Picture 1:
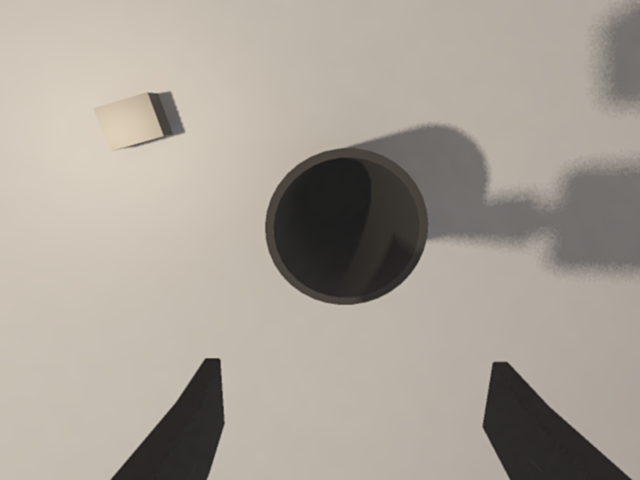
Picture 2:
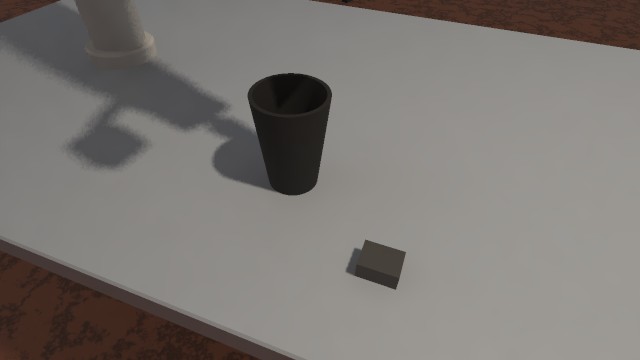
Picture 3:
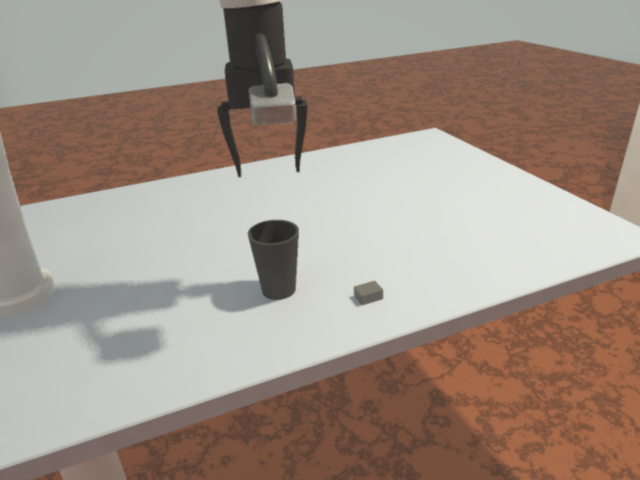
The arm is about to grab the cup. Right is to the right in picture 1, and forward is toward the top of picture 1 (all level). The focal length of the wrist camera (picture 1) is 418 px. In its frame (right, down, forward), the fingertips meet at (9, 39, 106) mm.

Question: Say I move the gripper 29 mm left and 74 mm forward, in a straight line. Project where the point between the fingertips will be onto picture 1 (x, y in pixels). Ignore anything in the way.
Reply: (217, 83)

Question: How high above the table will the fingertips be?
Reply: 163 mm

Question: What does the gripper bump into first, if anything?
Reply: Nothing
